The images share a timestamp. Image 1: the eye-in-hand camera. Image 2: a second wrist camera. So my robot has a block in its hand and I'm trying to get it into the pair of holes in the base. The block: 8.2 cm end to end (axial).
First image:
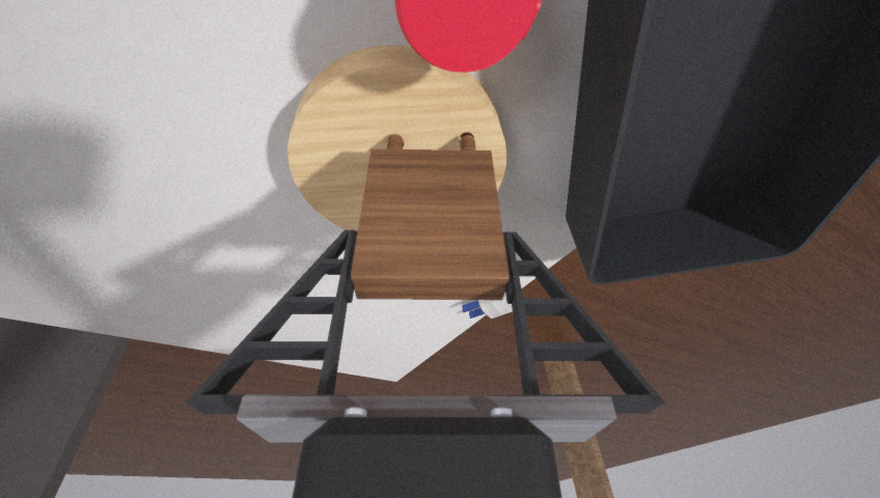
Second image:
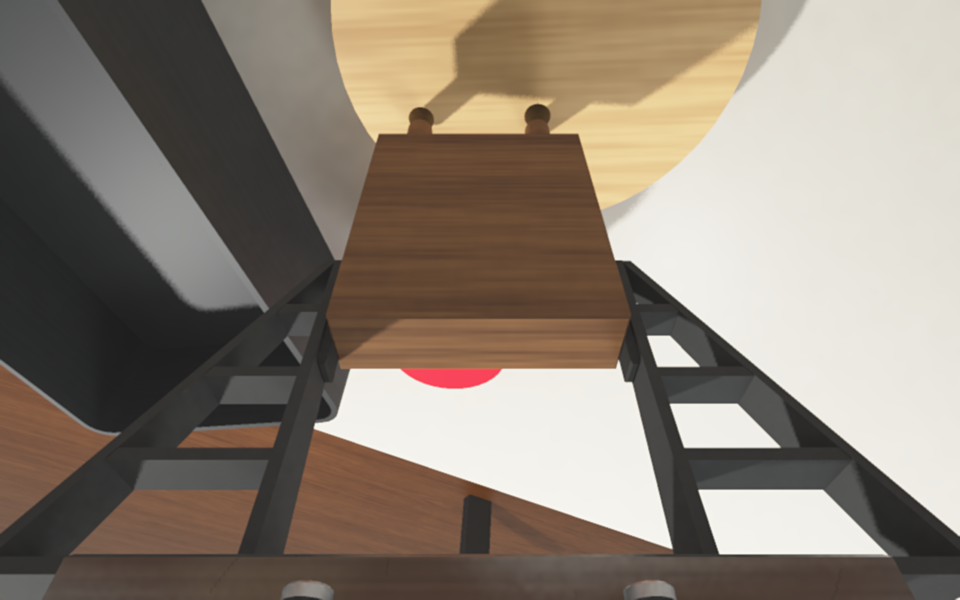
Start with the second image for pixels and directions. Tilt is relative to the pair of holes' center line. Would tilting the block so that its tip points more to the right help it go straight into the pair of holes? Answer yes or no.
yes

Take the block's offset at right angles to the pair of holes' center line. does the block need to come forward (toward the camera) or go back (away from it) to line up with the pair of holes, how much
forward, 2 mm

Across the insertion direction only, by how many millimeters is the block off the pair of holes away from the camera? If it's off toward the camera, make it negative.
+2 mm

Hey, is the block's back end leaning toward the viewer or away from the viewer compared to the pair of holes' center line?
Toward

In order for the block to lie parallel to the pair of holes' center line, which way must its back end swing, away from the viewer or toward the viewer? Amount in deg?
Away, 2°

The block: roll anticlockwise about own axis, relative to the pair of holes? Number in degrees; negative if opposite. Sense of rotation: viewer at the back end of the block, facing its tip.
-3

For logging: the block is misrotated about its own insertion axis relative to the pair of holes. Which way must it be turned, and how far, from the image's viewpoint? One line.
counterclockwise 3 degrees

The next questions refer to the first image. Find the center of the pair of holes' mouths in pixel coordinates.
(431, 141)

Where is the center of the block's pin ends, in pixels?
(431, 140)

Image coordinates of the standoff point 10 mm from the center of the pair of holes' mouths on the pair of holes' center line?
(432, 154)

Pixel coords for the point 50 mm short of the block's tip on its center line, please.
(430, 219)

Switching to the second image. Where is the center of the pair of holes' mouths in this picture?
(478, 117)

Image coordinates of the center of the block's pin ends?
(478, 130)

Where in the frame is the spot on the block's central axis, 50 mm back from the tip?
(478, 235)

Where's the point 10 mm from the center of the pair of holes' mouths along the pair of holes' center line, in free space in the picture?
(476, 134)

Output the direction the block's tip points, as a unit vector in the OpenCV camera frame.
[0.00, -0.69, 0.72]

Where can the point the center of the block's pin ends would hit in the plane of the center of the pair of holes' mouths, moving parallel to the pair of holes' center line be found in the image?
(479, 125)

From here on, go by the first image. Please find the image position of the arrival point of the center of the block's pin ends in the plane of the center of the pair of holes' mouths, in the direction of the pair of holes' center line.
(431, 136)

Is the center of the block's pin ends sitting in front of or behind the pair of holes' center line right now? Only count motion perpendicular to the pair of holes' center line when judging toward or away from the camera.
In front

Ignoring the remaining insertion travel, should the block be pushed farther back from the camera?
Yes.
